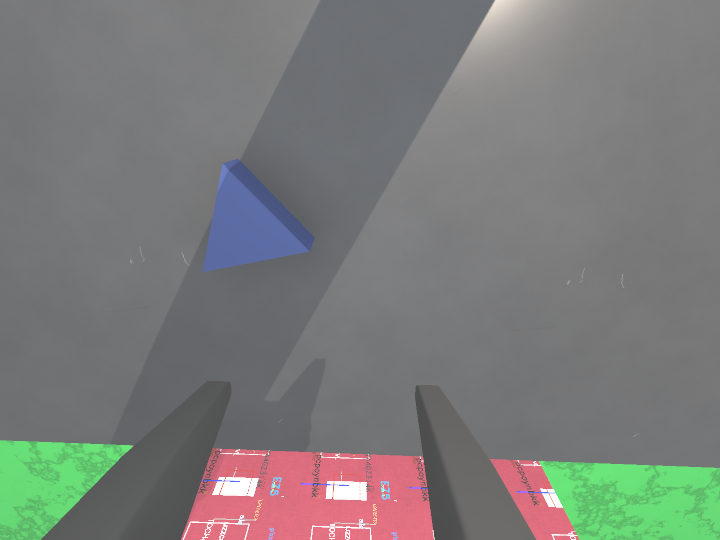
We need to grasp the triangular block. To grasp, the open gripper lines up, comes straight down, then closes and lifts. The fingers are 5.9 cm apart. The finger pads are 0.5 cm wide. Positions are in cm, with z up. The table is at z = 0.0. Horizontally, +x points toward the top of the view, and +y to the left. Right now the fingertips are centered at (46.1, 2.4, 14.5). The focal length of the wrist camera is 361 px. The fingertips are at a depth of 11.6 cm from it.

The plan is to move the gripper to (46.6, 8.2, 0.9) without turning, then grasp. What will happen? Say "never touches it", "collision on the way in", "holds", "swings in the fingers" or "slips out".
collision on the way in
